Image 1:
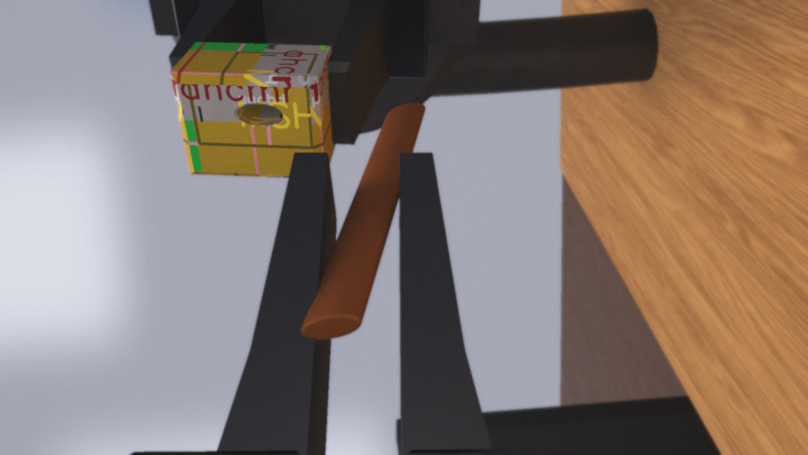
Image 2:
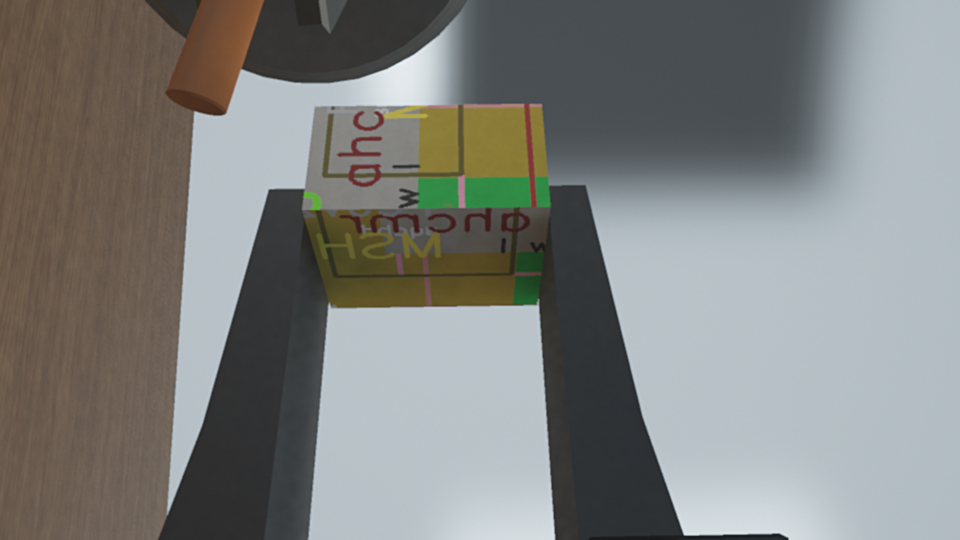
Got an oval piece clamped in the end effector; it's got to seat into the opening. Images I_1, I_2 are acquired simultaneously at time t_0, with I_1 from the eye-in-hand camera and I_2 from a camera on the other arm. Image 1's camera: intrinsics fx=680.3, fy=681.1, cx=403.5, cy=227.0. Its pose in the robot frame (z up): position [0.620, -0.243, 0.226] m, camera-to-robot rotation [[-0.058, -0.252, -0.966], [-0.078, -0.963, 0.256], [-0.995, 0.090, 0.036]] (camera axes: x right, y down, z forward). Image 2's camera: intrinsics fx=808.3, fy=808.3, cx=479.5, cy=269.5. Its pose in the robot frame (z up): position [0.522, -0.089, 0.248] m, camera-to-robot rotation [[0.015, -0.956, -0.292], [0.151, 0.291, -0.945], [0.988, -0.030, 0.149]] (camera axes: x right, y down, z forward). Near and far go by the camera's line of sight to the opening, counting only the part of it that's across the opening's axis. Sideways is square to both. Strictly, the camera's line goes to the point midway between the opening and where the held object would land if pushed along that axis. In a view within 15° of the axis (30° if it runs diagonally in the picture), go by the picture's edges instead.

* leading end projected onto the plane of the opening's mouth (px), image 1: (406, 105)

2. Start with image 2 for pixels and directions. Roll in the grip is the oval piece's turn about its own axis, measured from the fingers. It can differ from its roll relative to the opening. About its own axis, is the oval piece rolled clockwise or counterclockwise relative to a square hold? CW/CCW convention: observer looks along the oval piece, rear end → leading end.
counterclockwise
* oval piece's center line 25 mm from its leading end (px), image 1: (379, 188)
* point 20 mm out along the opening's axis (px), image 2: (415, 29)
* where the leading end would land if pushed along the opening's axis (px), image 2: (191, 122)

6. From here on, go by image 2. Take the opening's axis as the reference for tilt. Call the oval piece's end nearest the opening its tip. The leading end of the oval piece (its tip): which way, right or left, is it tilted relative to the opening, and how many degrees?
Left, 5°
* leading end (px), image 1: (405, 112)
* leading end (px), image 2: (195, 104)
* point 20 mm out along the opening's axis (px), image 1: (229, 172)

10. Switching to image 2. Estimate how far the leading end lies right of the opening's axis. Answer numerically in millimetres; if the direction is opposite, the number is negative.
-26.5
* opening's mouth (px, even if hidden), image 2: (412, 137)
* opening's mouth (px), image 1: (259, 116)
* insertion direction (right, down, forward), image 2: [0.02, 0.84, -0.54]

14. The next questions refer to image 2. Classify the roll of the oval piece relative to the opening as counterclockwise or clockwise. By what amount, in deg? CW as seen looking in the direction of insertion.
24° counterclockwise
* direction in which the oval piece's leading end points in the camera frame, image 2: [-0.07, 0.84, -0.54]
